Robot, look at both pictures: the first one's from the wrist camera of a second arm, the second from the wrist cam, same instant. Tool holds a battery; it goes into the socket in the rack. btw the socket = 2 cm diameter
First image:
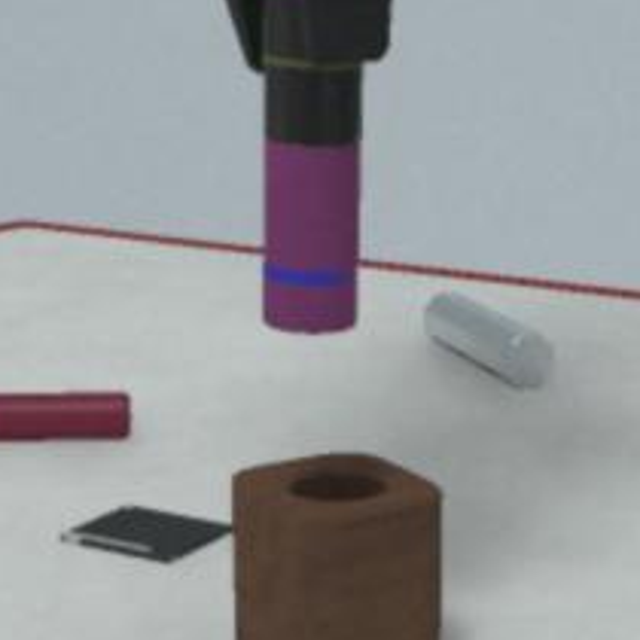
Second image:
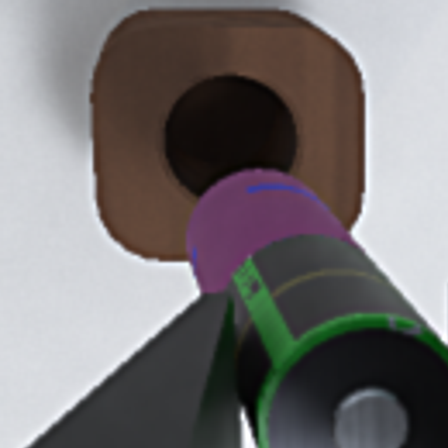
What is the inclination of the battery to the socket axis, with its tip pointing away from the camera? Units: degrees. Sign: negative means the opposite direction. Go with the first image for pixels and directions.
3
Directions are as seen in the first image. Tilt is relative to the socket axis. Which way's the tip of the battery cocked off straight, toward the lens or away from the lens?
Away
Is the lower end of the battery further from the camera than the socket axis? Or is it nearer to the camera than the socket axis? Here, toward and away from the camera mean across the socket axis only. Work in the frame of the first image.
Nearer
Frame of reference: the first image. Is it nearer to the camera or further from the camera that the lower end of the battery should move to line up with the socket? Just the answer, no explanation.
Further
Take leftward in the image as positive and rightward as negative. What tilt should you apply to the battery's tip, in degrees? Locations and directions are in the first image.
-2°
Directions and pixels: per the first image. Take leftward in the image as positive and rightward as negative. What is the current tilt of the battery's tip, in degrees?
2°
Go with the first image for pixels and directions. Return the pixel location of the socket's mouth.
(338, 484)
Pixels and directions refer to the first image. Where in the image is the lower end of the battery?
(310, 323)
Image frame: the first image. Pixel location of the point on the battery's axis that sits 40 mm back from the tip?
(313, 117)
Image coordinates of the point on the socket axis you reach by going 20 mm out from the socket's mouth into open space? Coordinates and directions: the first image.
(337, 389)
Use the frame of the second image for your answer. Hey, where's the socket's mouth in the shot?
(231, 142)
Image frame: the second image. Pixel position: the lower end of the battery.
(259, 240)
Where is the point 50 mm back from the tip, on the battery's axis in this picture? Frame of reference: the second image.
(333, 365)
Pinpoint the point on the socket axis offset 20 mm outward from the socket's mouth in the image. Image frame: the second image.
(239, 166)
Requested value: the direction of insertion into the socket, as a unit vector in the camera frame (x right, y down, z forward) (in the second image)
[-0.22, -0.26, 0.94]
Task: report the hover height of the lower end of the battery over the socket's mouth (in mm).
34.8 mm
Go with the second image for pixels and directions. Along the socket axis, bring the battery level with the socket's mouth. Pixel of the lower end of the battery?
(241, 186)
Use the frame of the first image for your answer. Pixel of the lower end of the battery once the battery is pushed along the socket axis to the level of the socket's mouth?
(312, 491)
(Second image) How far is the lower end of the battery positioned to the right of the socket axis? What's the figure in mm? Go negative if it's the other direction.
1.2
